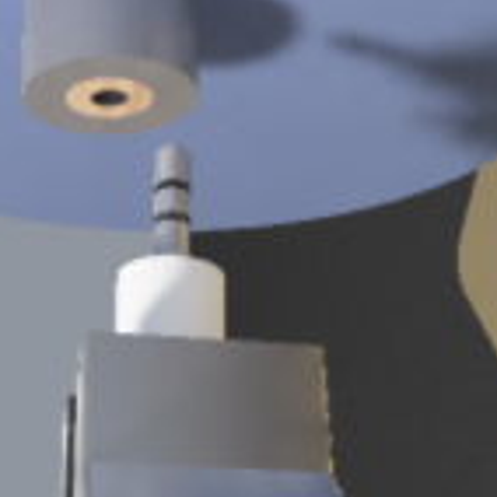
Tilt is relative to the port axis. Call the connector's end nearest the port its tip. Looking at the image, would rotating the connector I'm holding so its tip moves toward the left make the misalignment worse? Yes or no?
No
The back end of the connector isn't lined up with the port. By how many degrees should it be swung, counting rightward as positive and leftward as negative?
+2°
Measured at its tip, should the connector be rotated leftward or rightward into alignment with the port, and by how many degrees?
Leftward, 2°
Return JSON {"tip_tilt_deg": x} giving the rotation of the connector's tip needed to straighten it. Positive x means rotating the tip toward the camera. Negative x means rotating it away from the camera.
{"tip_tilt_deg": 5}
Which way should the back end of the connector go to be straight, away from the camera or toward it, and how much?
Away from the camera, 5 degrees.
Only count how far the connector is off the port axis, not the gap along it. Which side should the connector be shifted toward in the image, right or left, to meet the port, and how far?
Left, 6.4 mm
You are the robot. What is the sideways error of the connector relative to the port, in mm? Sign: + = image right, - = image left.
+6.4 mm
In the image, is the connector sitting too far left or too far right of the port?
Right
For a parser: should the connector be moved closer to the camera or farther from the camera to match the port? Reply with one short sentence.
It should be moved farther from the camera.
